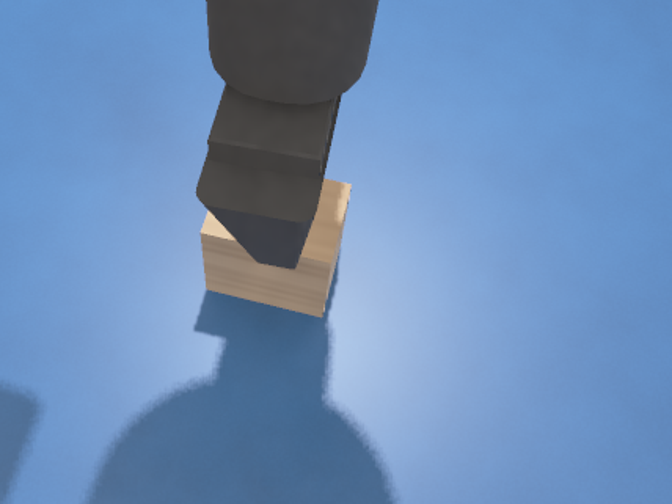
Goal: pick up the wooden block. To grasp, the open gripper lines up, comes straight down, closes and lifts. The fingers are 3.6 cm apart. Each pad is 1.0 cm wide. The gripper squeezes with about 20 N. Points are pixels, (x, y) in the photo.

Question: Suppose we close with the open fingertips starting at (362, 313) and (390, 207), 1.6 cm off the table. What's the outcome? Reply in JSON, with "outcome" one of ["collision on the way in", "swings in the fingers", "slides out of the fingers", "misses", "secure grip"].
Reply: {"outcome": "misses"}
